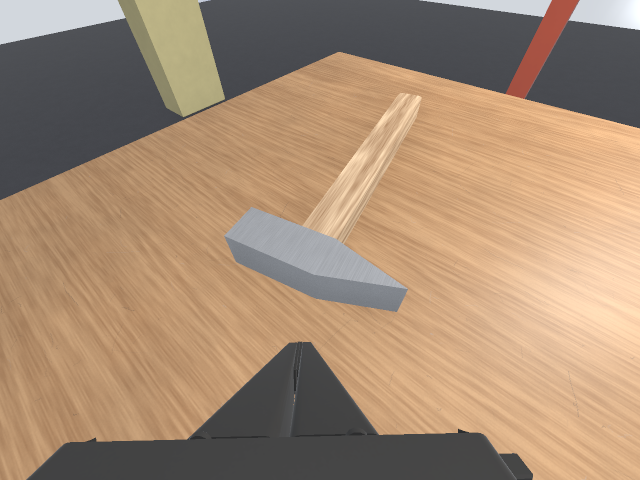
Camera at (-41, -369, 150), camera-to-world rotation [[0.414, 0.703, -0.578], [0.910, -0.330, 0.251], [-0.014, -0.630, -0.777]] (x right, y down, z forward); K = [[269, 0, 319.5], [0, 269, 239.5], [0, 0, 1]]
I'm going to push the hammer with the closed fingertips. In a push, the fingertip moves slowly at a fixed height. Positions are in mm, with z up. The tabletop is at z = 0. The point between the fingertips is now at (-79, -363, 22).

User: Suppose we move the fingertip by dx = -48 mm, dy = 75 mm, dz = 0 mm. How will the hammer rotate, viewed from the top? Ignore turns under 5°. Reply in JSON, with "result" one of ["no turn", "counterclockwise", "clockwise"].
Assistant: {"result": "counterclockwise"}

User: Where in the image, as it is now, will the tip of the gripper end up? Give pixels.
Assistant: (382, 228)

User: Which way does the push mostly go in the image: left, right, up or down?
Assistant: up

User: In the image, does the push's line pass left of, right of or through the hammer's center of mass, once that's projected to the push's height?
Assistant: Right of it
